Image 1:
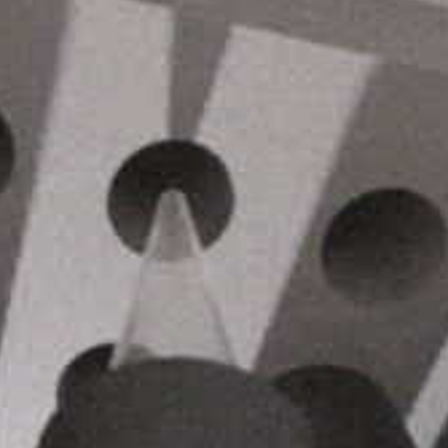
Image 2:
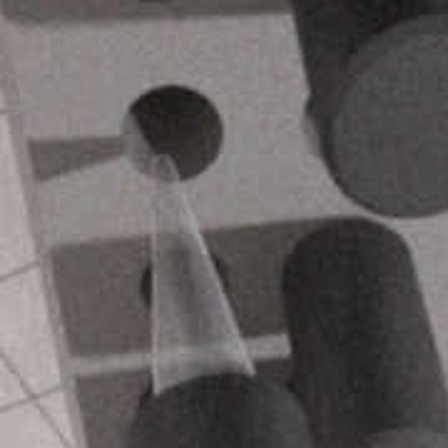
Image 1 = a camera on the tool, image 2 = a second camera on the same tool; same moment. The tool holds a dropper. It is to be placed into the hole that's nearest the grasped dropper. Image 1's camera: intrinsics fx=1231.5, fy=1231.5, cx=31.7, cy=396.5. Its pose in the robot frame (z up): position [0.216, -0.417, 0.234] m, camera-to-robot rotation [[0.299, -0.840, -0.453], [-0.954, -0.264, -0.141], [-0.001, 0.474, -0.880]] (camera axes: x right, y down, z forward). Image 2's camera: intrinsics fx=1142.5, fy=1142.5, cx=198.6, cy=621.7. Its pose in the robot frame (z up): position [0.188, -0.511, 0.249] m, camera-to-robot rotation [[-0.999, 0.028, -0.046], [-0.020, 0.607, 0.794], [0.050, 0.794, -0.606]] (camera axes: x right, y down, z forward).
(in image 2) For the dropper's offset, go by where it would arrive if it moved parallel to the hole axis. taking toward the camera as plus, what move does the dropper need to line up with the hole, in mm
+0.7 mm
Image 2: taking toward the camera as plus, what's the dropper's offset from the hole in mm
-0.7 mm
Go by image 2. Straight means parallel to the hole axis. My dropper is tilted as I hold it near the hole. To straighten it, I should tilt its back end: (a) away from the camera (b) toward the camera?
b
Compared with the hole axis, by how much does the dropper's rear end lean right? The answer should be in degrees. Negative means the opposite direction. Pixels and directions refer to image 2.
5
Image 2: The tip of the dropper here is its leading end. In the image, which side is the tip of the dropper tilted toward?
Left
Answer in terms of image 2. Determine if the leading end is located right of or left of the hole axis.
left
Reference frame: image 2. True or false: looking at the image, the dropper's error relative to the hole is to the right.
False
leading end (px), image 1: (172, 201)
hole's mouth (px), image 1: (170, 201)
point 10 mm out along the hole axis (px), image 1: (182, 241)
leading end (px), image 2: (161, 162)
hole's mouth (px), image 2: (172, 135)
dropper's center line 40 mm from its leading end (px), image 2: (211, 419)
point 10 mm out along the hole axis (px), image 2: (175, 184)
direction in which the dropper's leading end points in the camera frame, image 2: [-0.14, -0.83, 0.54]
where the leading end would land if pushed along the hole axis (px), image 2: (160, 142)
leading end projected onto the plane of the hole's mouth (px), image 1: (168, 185)
